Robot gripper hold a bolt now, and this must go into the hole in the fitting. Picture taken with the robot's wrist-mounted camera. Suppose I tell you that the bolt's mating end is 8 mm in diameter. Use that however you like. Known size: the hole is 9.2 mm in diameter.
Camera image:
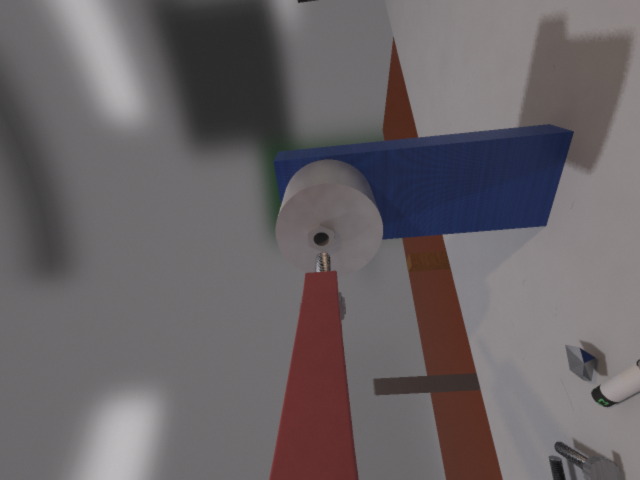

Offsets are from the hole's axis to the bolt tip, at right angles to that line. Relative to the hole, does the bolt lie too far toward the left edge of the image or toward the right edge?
It lies too far toward the right edge.
